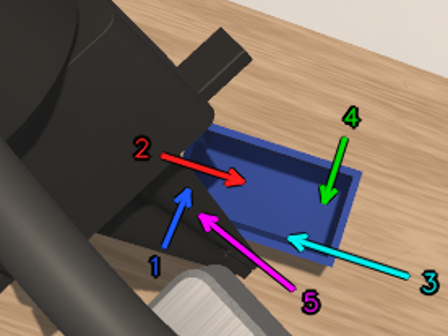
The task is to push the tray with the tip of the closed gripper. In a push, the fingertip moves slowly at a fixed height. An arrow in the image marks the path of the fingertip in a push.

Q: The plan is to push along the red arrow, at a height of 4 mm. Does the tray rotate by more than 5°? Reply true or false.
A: false
